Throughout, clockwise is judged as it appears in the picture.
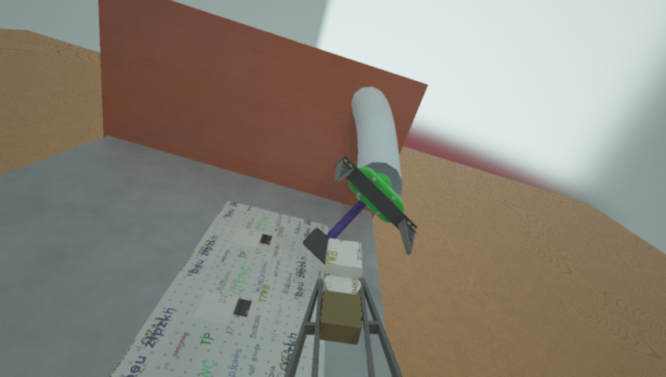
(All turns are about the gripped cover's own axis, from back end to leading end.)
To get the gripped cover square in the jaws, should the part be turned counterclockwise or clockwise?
Counterclockwise
